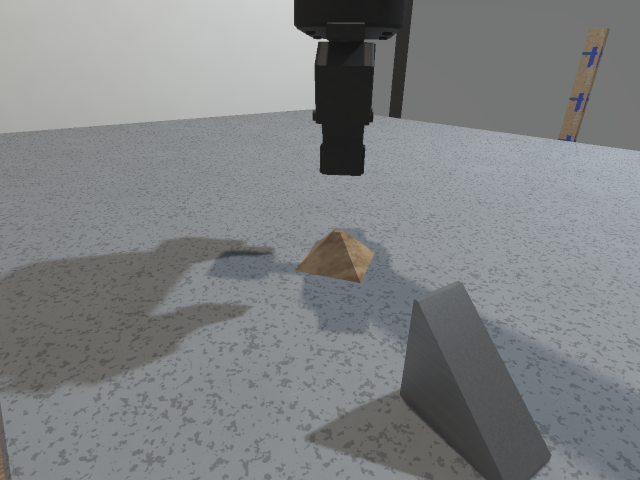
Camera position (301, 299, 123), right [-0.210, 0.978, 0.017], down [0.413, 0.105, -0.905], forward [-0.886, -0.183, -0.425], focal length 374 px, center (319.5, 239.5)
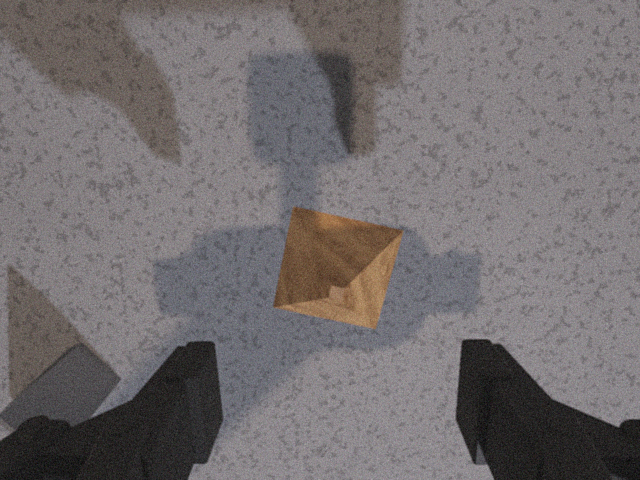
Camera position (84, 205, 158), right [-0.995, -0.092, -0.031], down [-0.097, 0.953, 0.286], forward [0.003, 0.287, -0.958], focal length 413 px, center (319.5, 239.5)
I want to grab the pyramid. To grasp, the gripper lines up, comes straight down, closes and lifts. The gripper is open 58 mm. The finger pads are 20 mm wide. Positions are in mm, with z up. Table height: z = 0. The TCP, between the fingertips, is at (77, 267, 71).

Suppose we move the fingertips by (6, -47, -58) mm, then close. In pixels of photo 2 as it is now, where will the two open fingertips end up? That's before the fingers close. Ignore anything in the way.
(249, 161) and (417, 157)

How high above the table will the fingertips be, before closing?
14 mm

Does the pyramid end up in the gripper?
No
